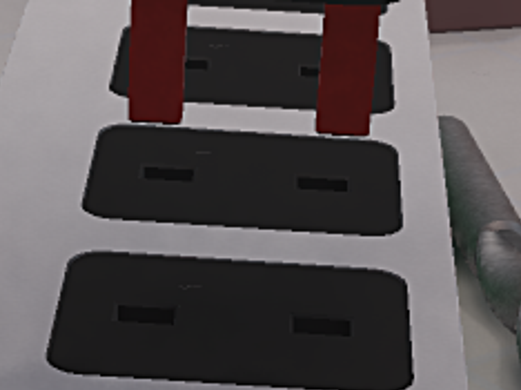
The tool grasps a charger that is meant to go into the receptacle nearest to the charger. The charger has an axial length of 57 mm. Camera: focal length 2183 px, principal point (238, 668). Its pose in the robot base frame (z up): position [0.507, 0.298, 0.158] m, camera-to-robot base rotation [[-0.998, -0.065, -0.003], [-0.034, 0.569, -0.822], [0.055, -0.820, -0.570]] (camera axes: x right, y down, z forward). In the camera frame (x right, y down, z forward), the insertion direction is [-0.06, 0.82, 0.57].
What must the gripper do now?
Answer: It's lined up and straight, so push it straight in.
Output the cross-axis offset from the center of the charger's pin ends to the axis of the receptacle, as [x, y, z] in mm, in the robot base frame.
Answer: [0.4, 0.1, 0.0]
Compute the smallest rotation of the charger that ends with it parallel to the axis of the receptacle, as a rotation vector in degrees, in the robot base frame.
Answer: [0, 0, 0]
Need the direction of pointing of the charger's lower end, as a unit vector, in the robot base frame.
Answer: [0.00, 0.00, -1.00]
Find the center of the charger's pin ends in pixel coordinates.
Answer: (248, 125)
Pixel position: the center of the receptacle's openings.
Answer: (233, 318)
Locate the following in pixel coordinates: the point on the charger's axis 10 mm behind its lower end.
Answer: (253, 41)
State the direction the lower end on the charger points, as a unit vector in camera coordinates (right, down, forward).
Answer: [-0.06, 0.82, 0.57]
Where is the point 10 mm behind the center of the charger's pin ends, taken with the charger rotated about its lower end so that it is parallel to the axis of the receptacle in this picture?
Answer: (253, 41)
